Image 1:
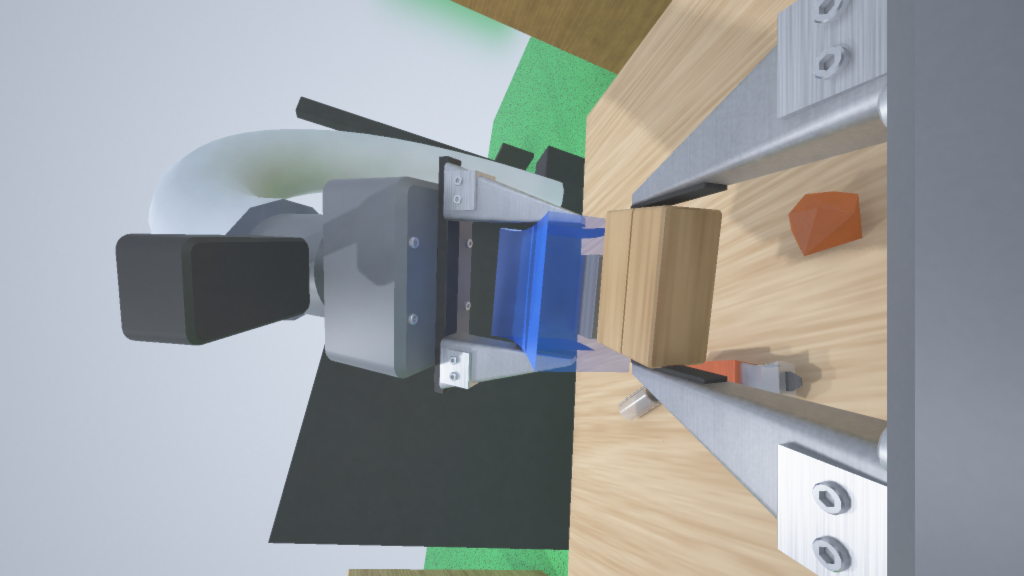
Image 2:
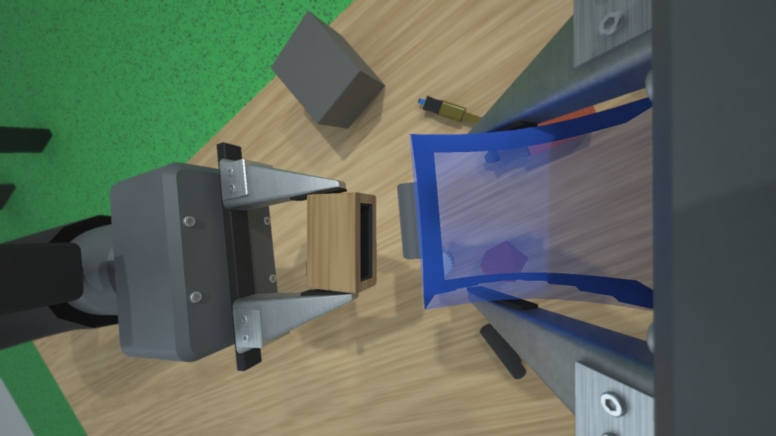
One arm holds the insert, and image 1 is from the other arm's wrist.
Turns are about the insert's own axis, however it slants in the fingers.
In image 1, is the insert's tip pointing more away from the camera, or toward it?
Toward
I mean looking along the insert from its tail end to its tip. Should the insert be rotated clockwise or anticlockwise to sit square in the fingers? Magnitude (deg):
3° clockwise
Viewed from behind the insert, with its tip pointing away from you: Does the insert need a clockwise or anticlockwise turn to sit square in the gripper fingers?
Clockwise
